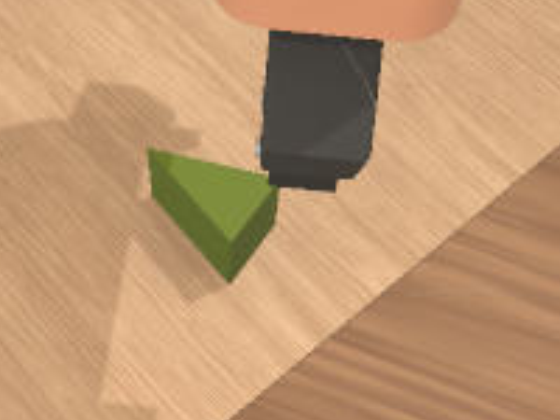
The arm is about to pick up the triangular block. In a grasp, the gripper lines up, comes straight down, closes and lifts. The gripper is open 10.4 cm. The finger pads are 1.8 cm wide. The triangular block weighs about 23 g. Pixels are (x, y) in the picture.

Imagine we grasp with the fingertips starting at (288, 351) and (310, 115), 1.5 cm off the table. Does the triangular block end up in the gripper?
No
